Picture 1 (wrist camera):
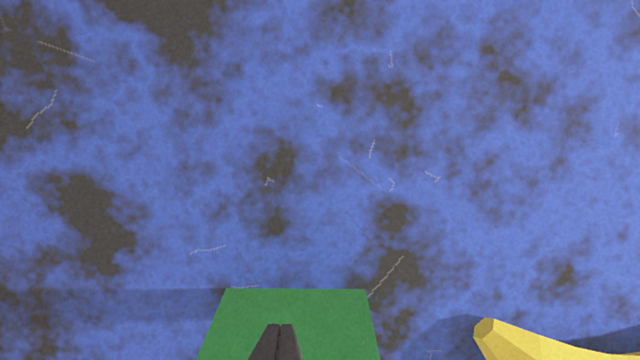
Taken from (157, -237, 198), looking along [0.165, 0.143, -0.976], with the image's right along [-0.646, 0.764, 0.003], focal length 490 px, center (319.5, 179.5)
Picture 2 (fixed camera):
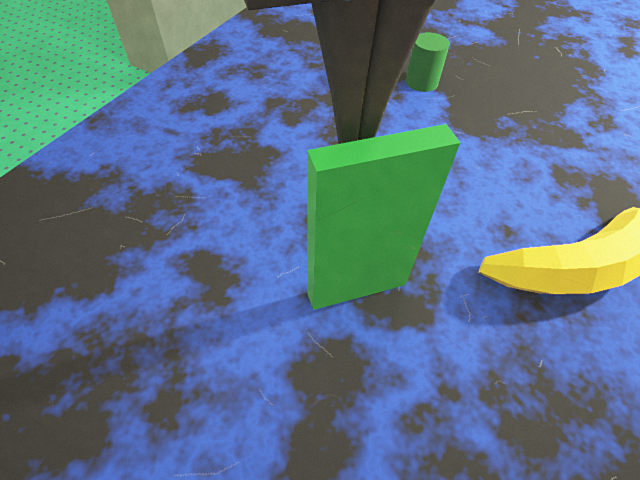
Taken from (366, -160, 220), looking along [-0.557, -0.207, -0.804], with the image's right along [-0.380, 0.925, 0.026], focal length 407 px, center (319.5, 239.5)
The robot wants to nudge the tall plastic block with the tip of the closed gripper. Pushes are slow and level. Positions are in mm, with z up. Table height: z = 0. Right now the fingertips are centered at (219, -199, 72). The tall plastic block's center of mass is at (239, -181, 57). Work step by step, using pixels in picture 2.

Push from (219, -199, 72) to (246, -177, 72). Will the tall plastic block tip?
Center of mass: (367, 233)
Path: (351, 176) to (375, 226)
The push is 72 mm up, and the edge of the base is 6 mm past the center of mass.
Tipping takes table friction over about 0.1, and most tables have more.
Answer: Yes.
